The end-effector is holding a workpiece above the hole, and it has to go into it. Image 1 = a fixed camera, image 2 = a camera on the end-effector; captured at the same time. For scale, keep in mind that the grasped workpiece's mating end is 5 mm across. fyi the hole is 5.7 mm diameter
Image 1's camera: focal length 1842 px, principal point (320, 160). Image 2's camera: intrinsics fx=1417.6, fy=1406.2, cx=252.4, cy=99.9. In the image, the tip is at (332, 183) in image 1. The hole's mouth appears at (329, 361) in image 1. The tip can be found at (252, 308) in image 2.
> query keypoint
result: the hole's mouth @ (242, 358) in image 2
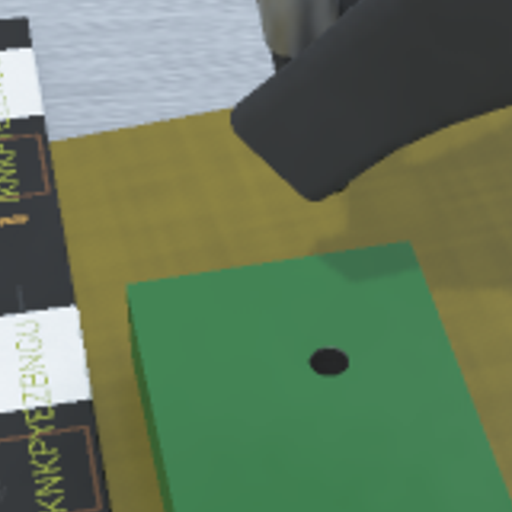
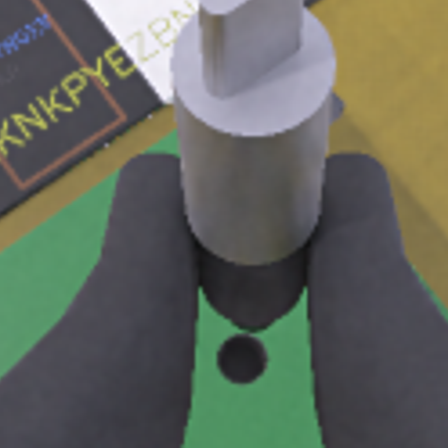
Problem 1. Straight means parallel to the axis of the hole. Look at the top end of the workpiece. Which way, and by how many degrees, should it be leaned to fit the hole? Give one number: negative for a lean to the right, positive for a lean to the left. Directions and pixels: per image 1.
-9°
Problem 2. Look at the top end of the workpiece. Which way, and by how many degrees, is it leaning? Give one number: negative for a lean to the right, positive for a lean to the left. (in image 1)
+9°
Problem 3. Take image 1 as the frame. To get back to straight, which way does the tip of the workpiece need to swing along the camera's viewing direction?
Away from the camera
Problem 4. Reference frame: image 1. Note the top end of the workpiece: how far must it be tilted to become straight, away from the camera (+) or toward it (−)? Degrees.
-2°
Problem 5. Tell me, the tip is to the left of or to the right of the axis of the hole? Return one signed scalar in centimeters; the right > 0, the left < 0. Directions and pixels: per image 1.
0.00
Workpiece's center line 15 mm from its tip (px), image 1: (316, 96)
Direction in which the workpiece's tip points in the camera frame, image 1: [0.15, 0.77, 0.62]
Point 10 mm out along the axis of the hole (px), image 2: (244, 346)
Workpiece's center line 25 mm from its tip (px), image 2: (252, 203)
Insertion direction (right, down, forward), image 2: [-0.03, 0.31, 0.95]
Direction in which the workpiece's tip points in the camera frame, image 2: [0.00, 0.45, 0.89]
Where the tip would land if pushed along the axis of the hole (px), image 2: (242, 358)
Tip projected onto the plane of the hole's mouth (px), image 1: (329, 361)
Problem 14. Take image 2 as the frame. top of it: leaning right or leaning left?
left
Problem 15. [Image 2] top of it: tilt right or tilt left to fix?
right
